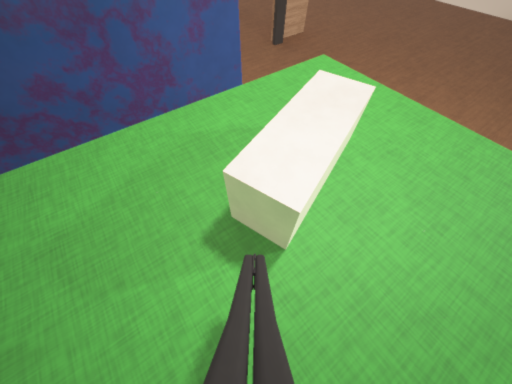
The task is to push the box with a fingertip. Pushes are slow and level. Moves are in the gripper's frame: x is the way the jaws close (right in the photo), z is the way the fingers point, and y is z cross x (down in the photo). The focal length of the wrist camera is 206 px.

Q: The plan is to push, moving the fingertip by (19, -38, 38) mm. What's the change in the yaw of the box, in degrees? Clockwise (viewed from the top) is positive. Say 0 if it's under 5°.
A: 0
